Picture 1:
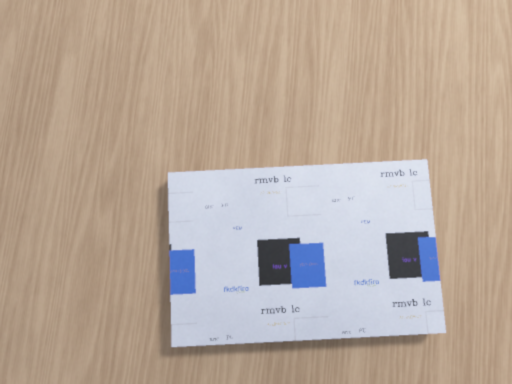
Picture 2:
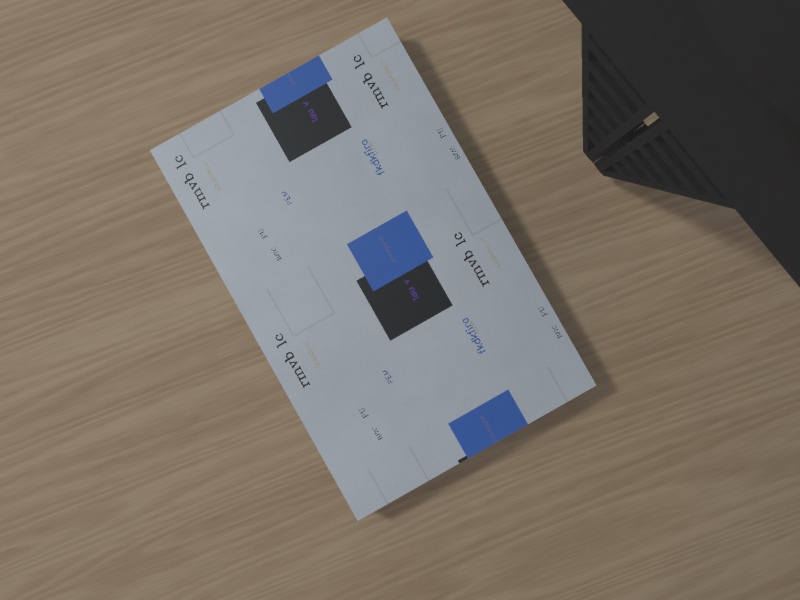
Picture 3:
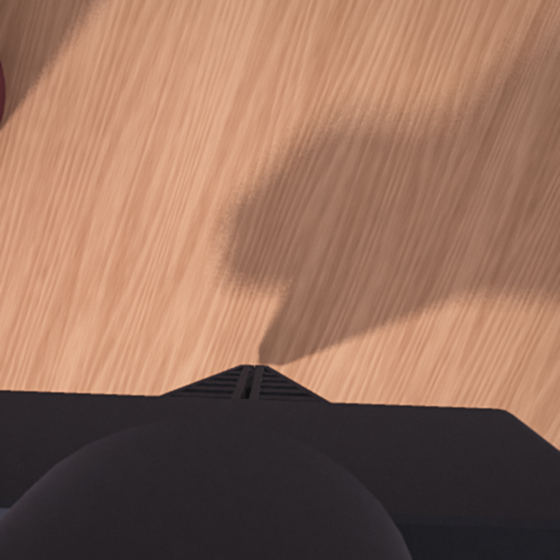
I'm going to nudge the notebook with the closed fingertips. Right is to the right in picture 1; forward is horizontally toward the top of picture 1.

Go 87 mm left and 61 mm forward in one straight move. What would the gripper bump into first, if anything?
The notebook
